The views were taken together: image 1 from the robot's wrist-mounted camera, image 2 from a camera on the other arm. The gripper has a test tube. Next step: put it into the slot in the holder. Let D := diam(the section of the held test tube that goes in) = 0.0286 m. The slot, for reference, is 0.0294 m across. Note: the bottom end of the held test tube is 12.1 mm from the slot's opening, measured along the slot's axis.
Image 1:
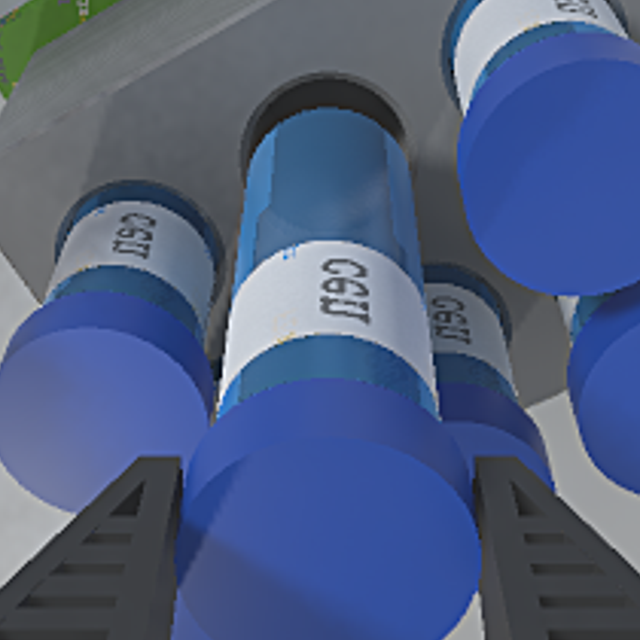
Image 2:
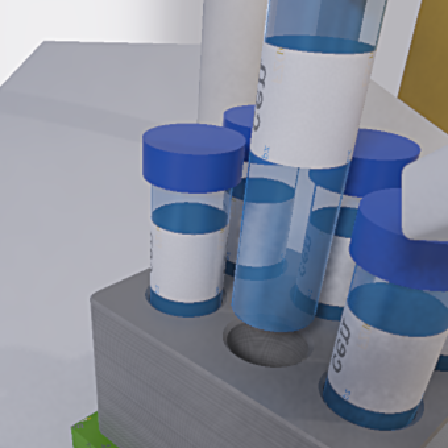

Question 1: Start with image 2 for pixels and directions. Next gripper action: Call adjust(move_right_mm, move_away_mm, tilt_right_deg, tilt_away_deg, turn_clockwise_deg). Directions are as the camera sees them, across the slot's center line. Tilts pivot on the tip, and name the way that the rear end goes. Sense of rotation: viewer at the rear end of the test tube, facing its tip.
adjust(0.0, 0.0, -1, 0, 0)
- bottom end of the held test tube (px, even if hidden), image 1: (329, 186)
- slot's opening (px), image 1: (328, 161)
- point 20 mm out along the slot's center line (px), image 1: (329, 204)
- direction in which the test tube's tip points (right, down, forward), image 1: [0.00, -0.59, 0.81]
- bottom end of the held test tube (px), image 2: (272, 310)
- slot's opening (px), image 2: (267, 338)
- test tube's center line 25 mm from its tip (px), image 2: (284, 244)
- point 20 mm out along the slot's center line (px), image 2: (275, 290)
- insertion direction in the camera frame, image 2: [-0.03, 0.79, 0.61]
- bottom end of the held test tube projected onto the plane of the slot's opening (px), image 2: (267, 338)
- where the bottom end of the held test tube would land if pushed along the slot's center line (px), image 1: (328, 161)

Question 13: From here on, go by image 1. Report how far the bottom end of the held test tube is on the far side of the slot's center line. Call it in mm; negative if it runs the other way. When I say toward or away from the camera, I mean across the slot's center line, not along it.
0.0
